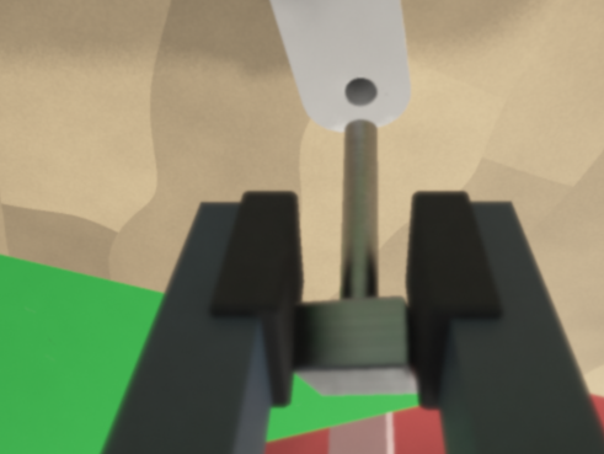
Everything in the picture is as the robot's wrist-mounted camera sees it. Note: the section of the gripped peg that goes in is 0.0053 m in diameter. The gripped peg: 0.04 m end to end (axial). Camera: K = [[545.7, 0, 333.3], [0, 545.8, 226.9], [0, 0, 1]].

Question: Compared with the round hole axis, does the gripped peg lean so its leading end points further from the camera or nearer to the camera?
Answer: Nearer
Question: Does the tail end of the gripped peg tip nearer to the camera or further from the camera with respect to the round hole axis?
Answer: Further
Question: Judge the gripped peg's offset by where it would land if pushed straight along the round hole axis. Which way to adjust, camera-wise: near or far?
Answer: Far.
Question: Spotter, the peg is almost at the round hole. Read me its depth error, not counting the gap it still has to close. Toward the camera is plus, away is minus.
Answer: +1 mm
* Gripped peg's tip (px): [360, 129]
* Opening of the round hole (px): [360, 92]
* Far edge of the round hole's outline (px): [360, 105]
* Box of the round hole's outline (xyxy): [344, 78, 376, 105]
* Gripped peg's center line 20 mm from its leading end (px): [359, 240]
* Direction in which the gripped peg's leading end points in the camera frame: [0.03, -0.88, 0.48]
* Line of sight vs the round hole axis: 34 deg
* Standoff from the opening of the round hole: 11 mm
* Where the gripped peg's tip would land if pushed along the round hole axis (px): [360, 88]
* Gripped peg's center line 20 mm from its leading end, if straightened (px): [361, 221]
